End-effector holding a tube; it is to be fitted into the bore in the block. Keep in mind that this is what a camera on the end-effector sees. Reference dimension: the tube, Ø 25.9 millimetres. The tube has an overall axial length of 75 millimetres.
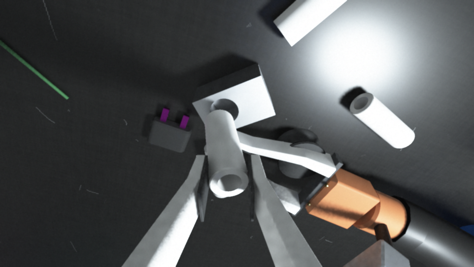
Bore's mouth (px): x=224, y=111
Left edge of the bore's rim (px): x=209, y=110
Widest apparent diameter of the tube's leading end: 29 px
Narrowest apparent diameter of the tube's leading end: 24 px
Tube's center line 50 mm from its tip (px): x=225, y=158
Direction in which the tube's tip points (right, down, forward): [-0.15, -0.55, 0.82]
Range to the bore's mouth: 21.4 cm
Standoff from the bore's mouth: 13 mm
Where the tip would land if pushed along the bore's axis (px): x=219, y=115
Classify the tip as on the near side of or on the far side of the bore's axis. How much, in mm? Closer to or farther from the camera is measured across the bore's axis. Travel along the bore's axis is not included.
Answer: Far side, 5 mm
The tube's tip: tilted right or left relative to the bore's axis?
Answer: Left
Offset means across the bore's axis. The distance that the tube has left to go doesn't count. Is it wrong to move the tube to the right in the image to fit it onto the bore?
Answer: No
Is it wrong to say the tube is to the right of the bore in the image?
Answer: Yes
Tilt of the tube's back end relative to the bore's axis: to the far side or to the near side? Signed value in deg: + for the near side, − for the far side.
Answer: +2
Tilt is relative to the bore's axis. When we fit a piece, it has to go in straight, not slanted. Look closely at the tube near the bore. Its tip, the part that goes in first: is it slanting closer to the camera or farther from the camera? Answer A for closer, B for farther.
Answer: B
